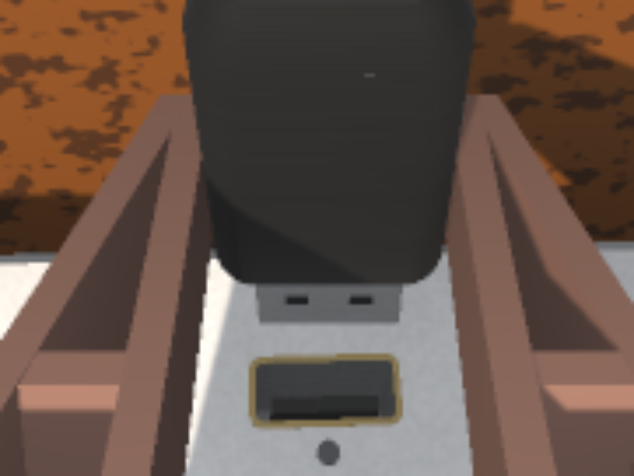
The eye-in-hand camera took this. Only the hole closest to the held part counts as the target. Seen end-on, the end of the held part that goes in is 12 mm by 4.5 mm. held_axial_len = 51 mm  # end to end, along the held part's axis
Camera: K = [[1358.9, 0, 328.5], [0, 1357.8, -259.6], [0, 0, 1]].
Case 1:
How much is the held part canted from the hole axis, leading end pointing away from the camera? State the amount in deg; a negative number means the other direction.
+3
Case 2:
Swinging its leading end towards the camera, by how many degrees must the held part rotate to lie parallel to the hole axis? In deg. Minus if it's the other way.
+3
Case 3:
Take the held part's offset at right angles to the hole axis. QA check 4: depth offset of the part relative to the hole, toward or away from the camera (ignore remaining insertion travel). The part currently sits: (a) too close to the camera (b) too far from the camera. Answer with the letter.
b
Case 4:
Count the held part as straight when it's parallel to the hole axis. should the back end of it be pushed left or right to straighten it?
right
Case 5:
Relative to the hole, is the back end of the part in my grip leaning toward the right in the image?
No
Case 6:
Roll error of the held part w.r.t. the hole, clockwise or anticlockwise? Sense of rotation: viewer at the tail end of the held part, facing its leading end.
clockwise
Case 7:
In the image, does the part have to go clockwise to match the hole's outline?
No.
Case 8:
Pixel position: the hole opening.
[325, 390]
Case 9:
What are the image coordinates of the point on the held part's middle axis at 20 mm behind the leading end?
[328, 197]
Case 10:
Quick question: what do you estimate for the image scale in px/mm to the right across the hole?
11.1
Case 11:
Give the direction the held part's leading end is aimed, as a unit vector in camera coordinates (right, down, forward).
[0.00, 0.68, 0.73]
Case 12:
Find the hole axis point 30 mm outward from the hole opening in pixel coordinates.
[350, 238]
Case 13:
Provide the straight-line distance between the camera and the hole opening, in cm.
13.6 cm
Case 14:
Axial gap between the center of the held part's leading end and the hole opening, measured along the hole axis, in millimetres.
11.1 mm
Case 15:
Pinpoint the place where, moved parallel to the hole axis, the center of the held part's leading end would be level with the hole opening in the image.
[321, 349]
